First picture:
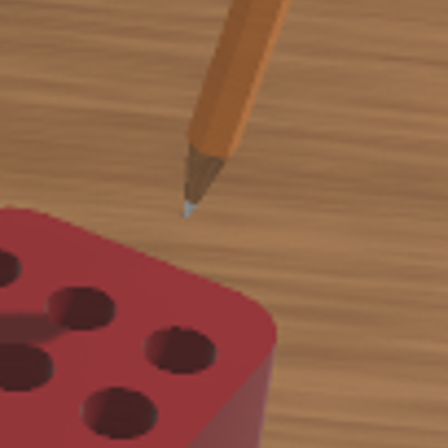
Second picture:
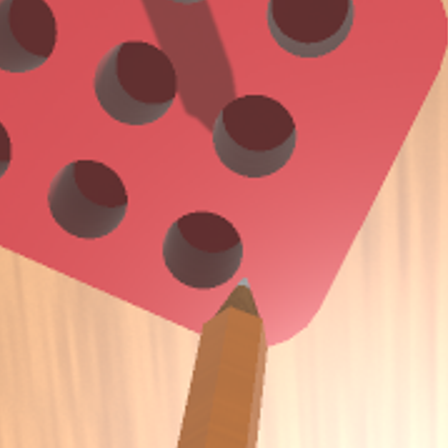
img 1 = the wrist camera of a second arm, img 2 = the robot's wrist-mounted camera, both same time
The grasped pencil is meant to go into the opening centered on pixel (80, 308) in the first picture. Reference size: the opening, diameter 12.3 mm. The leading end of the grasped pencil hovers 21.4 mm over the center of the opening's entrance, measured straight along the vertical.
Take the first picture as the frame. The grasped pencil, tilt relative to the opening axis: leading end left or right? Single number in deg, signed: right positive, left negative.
-10.1

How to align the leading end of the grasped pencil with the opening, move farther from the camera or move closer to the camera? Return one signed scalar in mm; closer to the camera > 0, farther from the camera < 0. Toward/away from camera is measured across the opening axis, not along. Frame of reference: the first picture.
-1.3

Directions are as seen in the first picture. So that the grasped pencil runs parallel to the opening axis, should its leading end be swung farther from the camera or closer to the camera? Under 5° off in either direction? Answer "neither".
neither

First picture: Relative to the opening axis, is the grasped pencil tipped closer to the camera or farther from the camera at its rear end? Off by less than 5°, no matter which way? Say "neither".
neither
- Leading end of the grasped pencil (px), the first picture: [185, 216]
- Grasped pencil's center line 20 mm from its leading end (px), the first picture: [220, 117]
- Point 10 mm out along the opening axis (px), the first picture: [84, 260]
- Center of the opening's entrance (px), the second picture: [254, 136]
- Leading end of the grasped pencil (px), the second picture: [244, 280]
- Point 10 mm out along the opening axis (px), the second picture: [251, 149]
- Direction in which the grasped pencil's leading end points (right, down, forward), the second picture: [0.14, -0.47, 0.87]
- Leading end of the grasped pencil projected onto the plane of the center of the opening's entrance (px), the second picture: [251, 239]
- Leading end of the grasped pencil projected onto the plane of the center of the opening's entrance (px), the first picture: [173, 321]

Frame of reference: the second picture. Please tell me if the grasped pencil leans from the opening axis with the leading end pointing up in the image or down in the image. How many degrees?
10.3° up

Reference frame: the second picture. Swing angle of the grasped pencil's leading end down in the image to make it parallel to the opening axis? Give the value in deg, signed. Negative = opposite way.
+10.3

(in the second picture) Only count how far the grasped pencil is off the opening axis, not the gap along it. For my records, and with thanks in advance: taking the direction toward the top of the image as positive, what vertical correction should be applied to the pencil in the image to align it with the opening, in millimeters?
+15.7 mm

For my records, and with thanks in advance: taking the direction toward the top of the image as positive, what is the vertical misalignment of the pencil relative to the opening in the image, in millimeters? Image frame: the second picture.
-15.7 mm
